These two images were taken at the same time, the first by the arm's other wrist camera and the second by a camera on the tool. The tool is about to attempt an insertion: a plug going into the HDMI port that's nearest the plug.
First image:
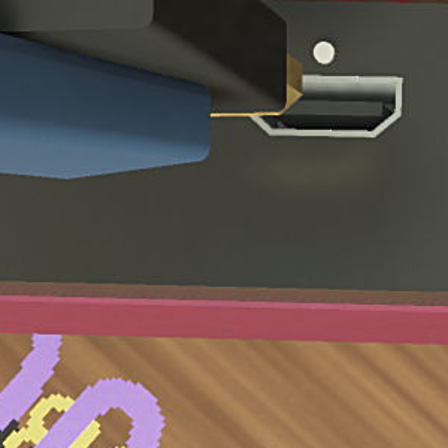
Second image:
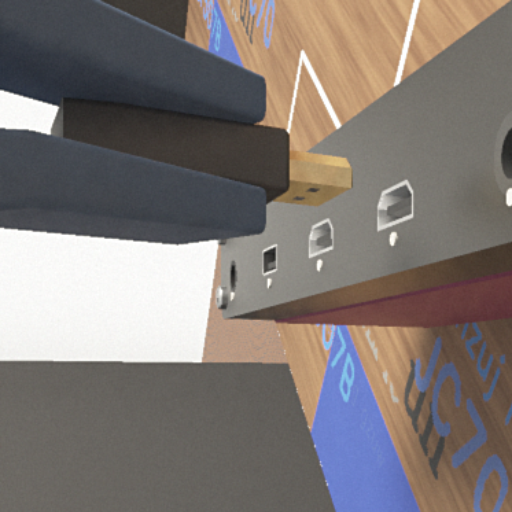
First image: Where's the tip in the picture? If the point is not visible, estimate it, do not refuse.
[228, 91]

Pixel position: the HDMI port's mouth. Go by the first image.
[323, 106]

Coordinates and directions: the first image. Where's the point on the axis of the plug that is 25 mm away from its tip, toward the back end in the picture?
[103, 15]

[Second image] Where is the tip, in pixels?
[335, 182]

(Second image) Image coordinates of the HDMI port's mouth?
[394, 205]

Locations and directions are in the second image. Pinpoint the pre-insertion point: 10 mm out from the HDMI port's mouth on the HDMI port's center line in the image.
[330, 199]

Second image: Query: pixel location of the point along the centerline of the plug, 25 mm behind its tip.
[145, 156]

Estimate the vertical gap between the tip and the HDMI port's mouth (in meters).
0.0109 m

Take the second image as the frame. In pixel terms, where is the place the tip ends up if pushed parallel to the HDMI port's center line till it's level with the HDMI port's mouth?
[408, 189]

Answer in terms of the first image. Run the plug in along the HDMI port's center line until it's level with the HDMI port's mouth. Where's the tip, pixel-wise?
[265, 118]

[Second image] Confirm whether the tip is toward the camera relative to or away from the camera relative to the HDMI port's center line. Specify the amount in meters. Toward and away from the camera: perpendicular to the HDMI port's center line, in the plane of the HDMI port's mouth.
Toward, 0.0053 m

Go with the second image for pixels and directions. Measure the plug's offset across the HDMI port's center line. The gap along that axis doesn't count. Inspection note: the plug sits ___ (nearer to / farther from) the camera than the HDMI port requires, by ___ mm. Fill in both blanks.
Nearer to, 5.3 mm

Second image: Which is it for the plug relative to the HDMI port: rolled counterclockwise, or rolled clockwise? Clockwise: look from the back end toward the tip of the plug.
Counterclockwise

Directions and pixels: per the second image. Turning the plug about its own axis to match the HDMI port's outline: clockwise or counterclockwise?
Clockwise

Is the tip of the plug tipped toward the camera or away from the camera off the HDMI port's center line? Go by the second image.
Away

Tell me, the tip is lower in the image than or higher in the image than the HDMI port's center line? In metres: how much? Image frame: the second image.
Higher, 0.0025 m

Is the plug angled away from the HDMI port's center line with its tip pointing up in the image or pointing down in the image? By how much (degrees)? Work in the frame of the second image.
Down, 1°
